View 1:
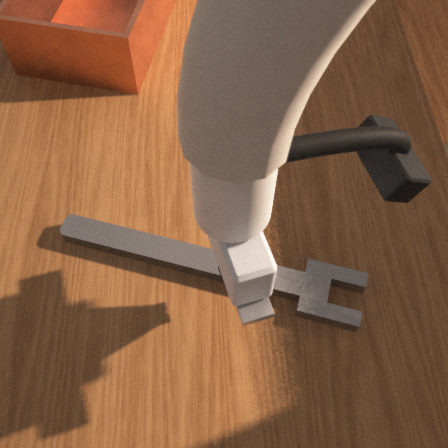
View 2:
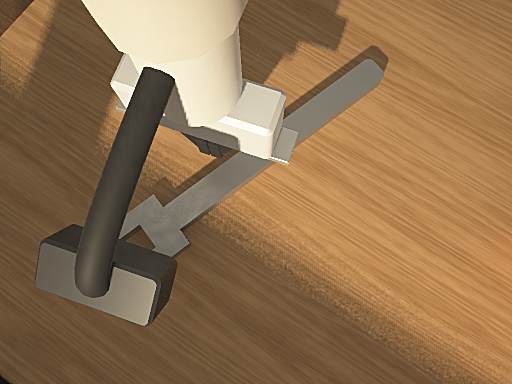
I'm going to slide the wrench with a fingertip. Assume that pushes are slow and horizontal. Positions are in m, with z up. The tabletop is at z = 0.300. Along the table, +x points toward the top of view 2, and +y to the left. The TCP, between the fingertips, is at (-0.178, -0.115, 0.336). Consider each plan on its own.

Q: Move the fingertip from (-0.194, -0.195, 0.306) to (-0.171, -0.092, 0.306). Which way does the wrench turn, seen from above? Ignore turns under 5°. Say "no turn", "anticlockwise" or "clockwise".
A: anticlockwise

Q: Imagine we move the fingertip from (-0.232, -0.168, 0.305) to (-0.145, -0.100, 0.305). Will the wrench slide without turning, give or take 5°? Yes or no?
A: No

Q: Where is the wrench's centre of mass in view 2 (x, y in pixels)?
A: (243, 168)

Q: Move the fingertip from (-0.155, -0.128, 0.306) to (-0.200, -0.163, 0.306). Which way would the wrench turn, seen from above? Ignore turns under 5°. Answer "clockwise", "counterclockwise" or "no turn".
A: clockwise

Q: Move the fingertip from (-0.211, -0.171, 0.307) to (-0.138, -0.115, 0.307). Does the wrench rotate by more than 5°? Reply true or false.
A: true

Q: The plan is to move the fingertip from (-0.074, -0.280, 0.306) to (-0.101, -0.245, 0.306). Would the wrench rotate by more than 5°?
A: No

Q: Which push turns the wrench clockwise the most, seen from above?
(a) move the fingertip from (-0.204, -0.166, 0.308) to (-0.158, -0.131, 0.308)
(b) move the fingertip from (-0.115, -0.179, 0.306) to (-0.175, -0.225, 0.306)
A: (b)

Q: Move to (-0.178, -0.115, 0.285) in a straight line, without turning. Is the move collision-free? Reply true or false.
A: false

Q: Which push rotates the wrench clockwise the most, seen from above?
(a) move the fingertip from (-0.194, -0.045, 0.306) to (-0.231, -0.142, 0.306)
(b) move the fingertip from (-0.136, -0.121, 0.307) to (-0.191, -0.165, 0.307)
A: (b)
